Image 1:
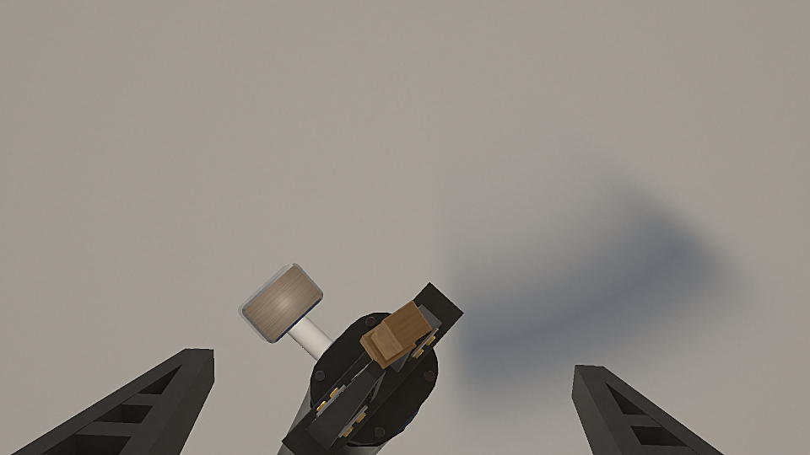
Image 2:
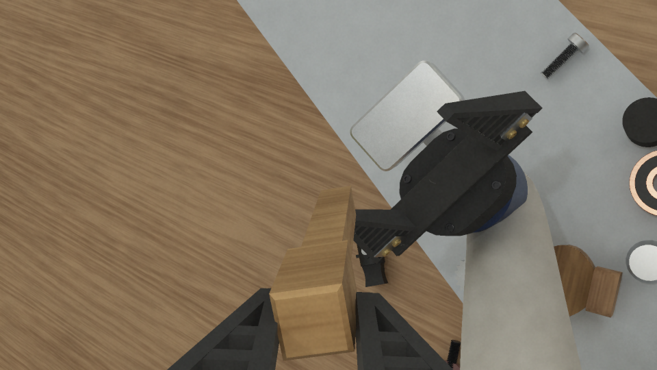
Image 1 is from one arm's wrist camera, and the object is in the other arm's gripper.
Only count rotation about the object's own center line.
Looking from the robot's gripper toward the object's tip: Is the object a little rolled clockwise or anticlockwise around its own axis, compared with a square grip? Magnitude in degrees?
13 deg anticlockwise
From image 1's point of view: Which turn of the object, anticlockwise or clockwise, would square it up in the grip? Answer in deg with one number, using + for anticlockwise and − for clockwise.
13
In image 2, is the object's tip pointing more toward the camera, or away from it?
Away
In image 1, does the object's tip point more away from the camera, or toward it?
Toward
